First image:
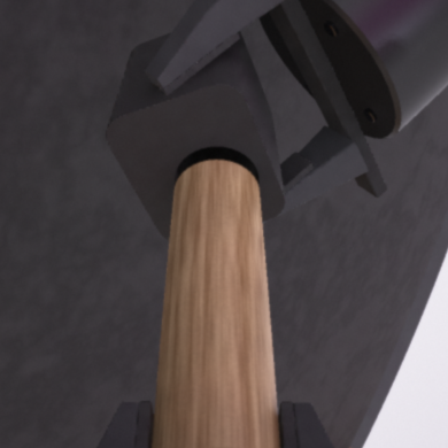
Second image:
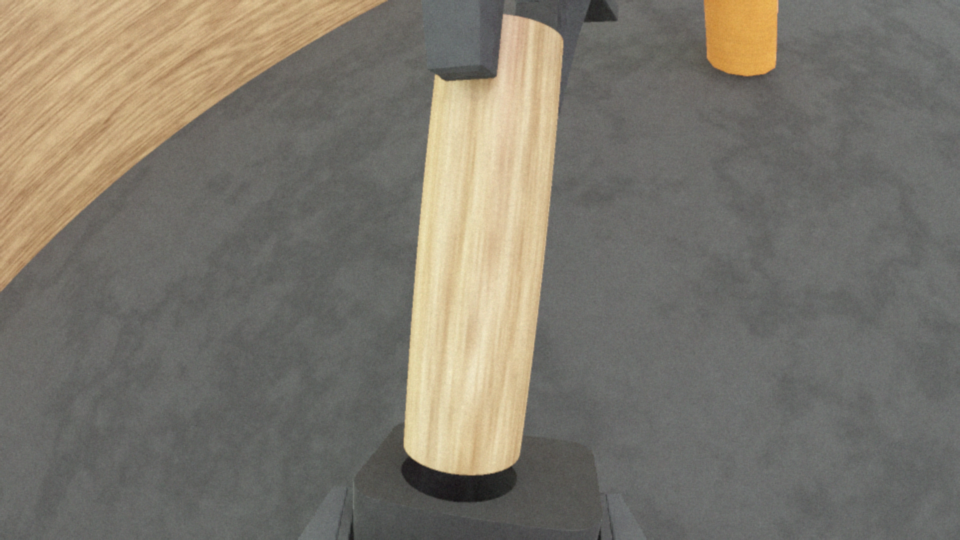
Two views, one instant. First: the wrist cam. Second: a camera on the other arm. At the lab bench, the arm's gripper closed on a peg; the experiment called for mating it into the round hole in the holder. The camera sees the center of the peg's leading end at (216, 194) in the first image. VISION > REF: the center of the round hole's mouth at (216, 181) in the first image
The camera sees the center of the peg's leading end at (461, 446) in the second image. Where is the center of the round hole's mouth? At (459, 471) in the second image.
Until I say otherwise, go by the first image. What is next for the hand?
It's lined up and straight, so slide it straight in.
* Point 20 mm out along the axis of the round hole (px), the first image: (216, 226)
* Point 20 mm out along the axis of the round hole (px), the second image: (467, 386)
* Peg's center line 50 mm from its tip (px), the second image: (485, 206)
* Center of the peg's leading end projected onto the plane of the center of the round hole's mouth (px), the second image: (459, 471)
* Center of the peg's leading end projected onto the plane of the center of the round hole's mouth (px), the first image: (216, 181)
